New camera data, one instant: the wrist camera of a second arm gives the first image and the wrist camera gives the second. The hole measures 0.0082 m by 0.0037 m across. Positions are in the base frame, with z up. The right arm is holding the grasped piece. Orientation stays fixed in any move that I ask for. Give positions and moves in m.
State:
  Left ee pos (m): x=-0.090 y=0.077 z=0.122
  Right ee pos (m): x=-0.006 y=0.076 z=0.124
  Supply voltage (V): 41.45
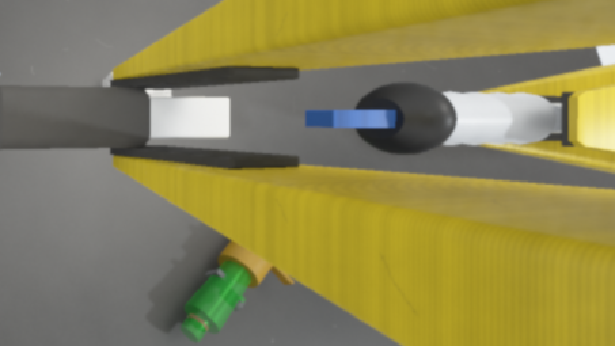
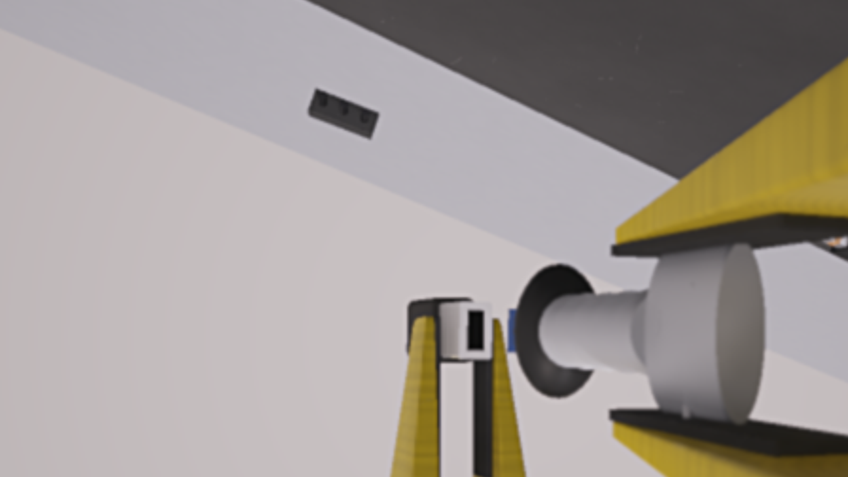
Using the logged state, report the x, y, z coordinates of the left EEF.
x=-0.090 y=0.077 z=0.122
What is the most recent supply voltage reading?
41.45 V
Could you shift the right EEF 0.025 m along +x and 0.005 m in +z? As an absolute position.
x=0.019 y=0.076 z=0.129
